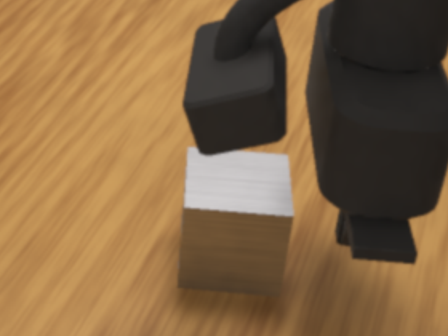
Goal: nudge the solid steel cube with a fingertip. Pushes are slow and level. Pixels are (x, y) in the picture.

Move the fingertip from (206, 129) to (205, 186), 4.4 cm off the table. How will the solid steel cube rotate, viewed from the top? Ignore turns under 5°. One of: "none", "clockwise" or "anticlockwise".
anticlockwise
